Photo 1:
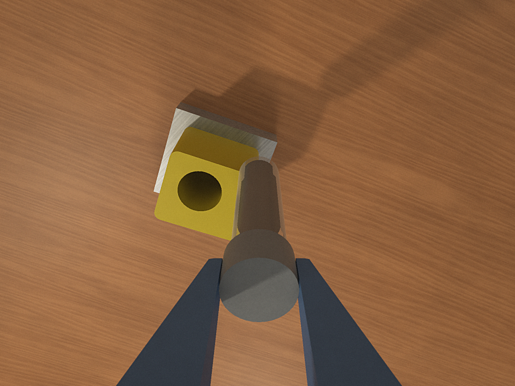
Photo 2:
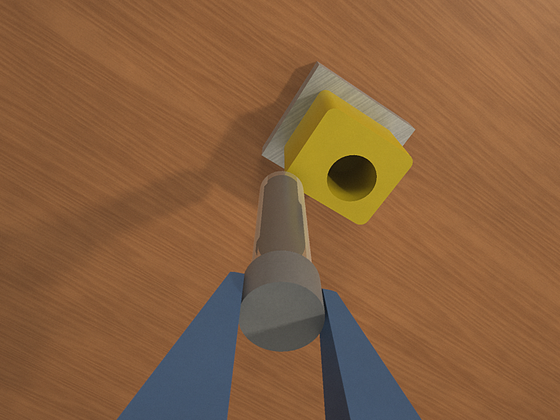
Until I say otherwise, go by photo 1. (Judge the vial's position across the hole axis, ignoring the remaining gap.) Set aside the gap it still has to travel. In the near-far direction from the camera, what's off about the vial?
It's too near the camera.
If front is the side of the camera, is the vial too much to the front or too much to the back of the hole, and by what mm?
Too much to the front, 13.9 mm.
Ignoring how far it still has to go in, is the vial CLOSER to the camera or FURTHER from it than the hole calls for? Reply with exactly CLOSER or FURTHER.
CLOSER
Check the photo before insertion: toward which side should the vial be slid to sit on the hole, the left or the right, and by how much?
The left, 23.6 mm
